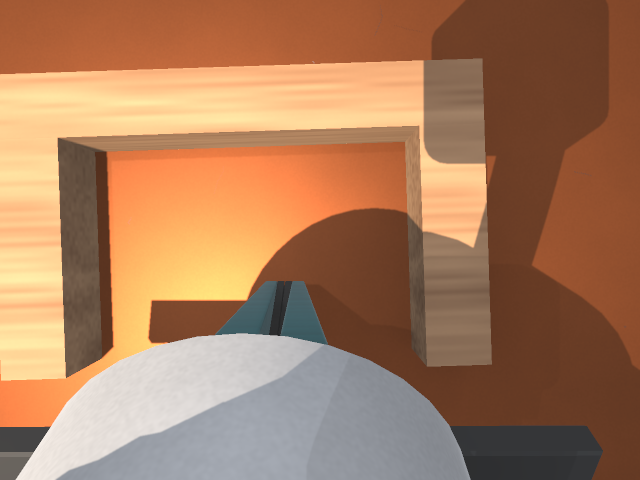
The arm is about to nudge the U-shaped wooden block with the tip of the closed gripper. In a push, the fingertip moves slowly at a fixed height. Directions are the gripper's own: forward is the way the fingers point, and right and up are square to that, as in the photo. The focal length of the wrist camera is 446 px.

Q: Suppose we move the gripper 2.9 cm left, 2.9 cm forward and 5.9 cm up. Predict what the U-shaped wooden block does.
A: It slides along with almost no turn.
